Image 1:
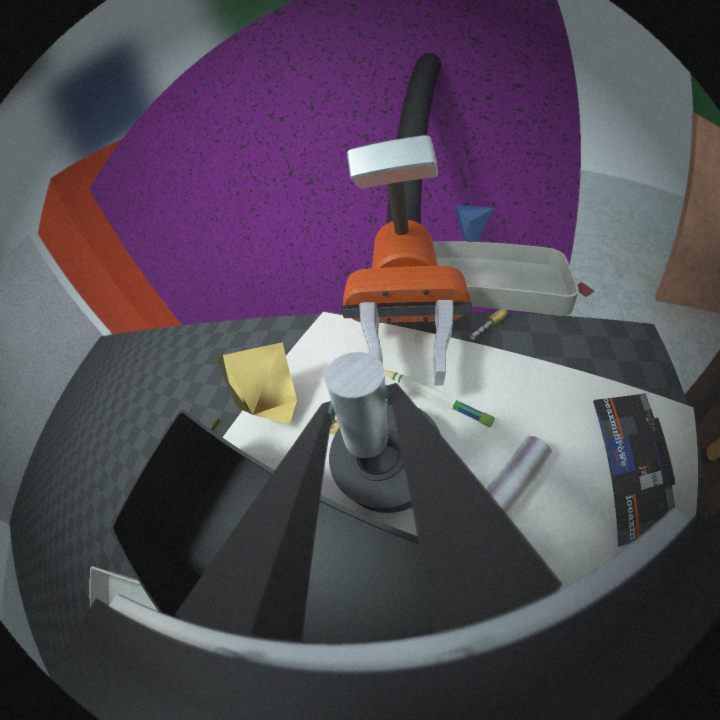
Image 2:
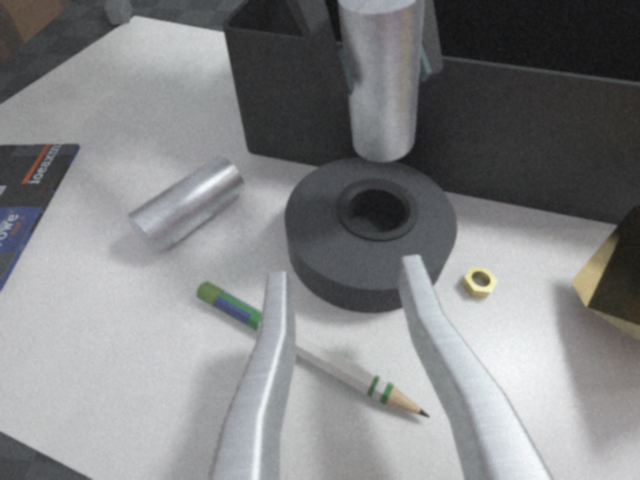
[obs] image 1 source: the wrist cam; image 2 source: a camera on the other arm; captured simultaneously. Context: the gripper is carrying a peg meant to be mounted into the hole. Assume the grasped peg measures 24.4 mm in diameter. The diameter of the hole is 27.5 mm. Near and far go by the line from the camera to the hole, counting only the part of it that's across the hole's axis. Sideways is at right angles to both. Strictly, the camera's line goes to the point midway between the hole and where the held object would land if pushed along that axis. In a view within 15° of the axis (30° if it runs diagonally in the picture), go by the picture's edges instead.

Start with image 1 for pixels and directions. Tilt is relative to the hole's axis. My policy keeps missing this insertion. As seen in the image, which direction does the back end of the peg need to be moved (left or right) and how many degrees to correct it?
Left, 10 degrees
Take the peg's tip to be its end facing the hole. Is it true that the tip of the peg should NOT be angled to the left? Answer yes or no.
yes
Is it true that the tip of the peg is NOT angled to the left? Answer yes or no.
no
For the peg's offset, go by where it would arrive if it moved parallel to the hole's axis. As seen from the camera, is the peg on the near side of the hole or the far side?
near
